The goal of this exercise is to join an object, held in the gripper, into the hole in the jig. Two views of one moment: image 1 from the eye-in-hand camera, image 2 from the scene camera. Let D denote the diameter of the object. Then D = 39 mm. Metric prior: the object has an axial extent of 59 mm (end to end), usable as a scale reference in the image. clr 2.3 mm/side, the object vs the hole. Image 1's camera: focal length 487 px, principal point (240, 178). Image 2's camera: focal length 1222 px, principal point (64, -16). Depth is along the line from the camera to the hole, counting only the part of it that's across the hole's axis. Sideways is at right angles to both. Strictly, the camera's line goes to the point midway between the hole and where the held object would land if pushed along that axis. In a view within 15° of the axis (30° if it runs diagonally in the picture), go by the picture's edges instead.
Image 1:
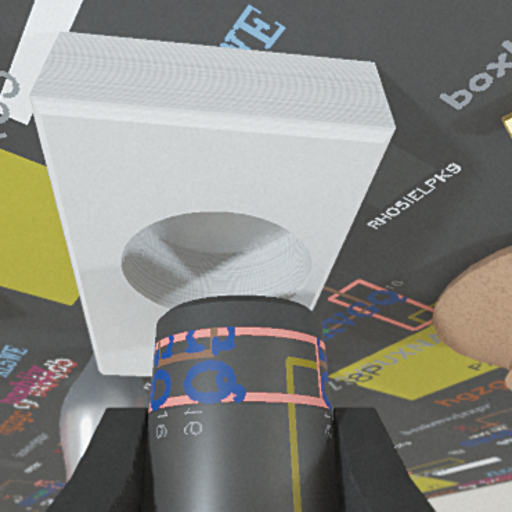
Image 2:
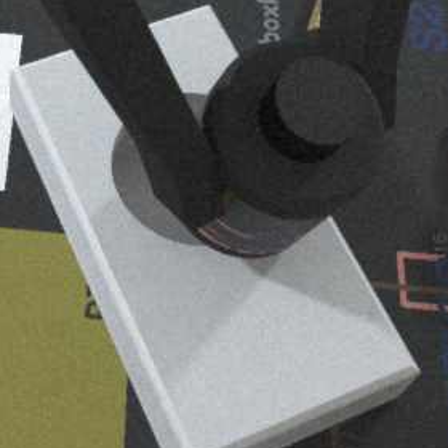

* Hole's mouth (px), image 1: (217, 271)
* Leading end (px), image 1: (239, 318)
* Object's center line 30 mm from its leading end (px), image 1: (240, 464)
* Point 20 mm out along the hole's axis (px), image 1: (213, 356)
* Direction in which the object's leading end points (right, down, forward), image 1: [-0.01, -0.85, 0.53]
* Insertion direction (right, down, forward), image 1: [0.00, -0.73, 0.68]
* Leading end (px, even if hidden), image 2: (240, 182)
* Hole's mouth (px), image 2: (195, 166)
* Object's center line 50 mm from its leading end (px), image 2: (305, 115)
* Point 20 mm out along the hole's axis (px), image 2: (206, 129)
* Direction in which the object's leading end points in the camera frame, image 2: [-0.15, 0.43, 0.89]
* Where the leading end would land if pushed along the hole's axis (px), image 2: (236, 193)
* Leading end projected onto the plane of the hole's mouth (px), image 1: (239, 296)
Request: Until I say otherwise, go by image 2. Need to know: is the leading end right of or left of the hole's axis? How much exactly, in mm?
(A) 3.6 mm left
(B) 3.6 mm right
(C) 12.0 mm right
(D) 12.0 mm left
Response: C
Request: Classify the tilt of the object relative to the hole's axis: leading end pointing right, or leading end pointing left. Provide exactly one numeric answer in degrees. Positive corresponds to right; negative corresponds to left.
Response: -9
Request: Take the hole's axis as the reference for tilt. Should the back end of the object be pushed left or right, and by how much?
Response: Left, 9°
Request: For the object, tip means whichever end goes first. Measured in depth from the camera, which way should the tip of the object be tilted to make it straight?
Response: Toward the camera
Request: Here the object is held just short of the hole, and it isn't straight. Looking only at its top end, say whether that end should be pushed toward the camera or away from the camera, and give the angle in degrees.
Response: Away from the camera, 7°
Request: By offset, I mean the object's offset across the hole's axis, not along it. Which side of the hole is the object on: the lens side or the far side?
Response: the lens side
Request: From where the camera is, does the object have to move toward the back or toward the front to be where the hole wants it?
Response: back
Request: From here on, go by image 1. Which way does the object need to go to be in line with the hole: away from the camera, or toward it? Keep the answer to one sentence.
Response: It needs to go toward the camera.
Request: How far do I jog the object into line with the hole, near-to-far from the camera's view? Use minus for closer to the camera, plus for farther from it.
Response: -11.2 mm
